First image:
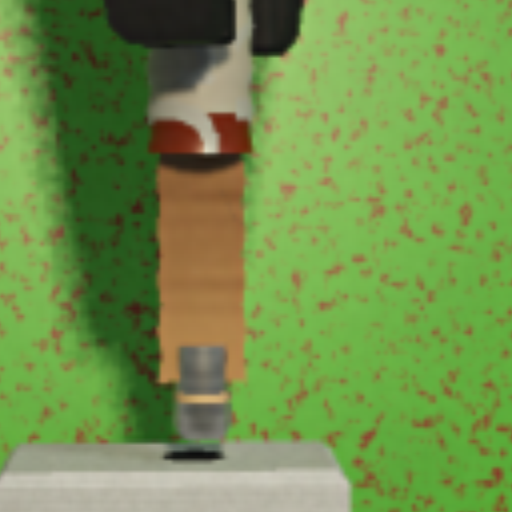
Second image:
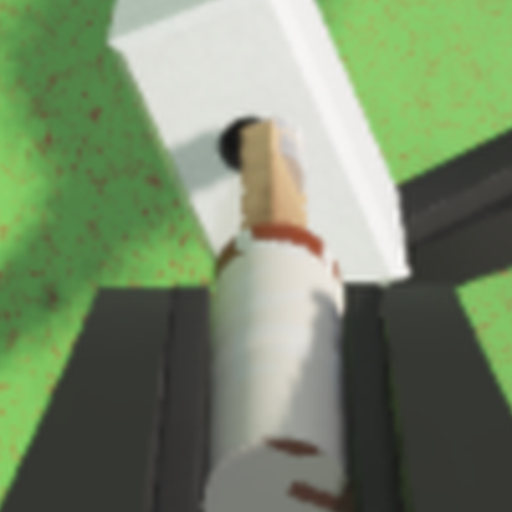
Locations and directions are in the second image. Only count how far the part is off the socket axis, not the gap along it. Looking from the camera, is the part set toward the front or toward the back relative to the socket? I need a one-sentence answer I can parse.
It is set toward the front.
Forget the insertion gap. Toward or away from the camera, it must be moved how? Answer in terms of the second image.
Away from the camera
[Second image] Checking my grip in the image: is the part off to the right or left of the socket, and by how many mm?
Right, 2.0 mm
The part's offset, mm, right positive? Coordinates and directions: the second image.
2.0 mm
